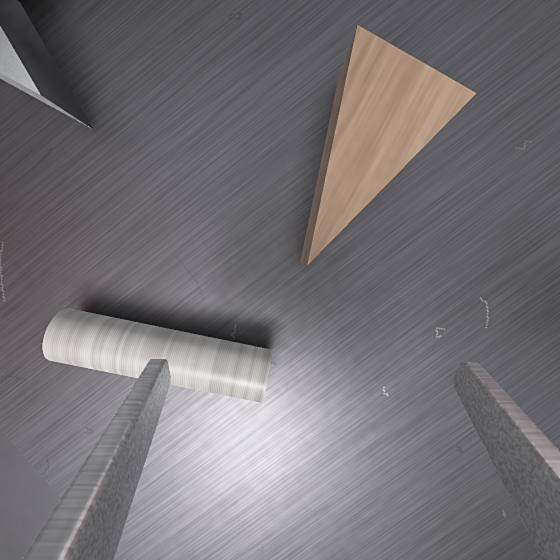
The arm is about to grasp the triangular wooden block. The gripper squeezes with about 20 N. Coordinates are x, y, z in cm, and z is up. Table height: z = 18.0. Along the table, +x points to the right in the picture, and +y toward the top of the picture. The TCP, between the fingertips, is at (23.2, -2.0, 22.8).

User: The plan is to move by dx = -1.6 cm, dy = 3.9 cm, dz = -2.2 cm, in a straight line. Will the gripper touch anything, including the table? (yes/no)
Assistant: no

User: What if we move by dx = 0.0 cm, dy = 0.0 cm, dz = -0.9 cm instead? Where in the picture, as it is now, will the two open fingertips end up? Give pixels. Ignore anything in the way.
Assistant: (179, 358) and (441, 361)

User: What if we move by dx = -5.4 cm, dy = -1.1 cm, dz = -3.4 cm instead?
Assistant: (52, 367) and (260, 369)

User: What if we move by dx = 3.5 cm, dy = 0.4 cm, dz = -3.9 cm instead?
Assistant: (295, 322) and (494, 324)

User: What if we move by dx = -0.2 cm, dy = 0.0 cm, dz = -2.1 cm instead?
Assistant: (183, 346) and (416, 349)

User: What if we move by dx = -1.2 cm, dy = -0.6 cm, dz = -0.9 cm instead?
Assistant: (137, 378) and (397, 380)

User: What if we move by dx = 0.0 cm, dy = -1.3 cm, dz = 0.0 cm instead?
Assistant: (170, 416) and (454, 419)
